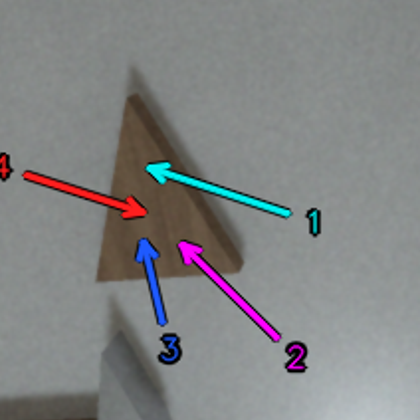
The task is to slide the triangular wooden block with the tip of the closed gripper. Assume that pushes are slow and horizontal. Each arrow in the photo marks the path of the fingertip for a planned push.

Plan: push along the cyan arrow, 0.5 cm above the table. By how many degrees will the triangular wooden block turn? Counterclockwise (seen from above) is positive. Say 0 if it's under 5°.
29

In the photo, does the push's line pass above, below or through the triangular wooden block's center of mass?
Above it

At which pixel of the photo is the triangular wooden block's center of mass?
(159, 217)

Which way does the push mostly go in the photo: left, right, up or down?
left
